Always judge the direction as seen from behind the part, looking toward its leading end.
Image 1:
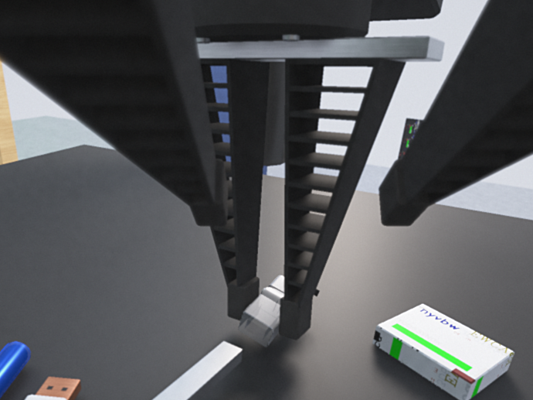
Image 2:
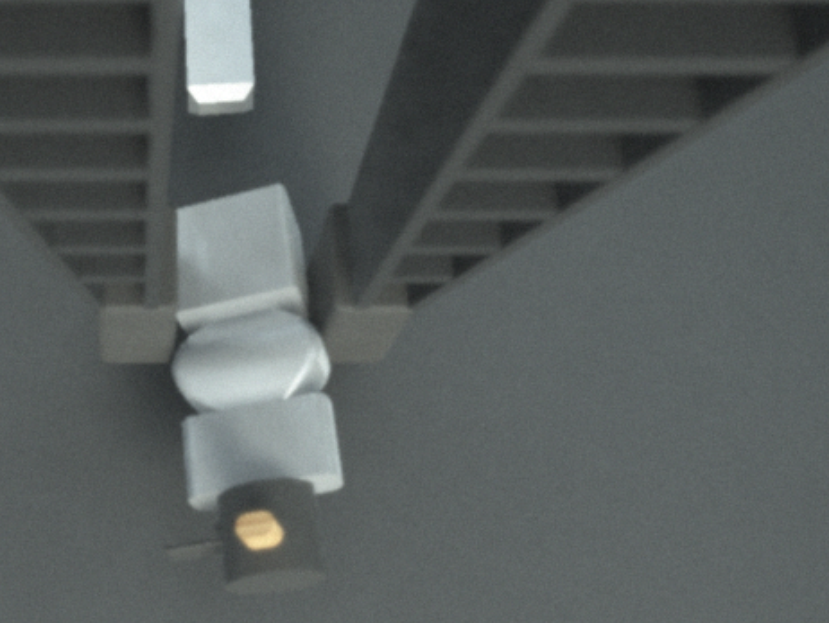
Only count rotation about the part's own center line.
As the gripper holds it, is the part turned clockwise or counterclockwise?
Counterclockwise
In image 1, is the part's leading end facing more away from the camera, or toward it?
Toward
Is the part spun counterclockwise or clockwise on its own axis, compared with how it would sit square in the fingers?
Counterclockwise
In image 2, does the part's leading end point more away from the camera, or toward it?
Away
